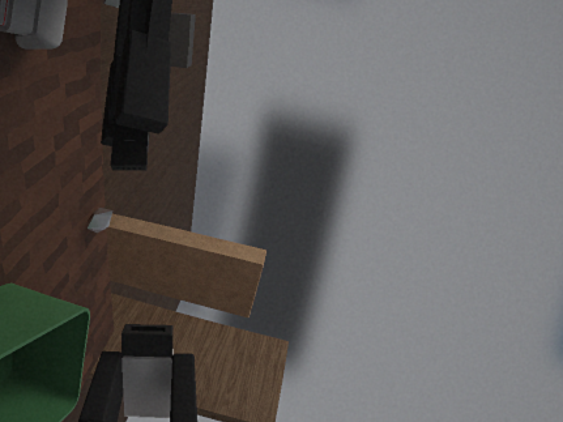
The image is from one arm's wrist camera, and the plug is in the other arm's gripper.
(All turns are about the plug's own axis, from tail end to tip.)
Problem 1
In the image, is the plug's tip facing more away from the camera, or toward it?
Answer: toward
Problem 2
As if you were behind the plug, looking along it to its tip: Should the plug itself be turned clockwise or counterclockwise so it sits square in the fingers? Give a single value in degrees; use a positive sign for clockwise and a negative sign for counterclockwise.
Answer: -26
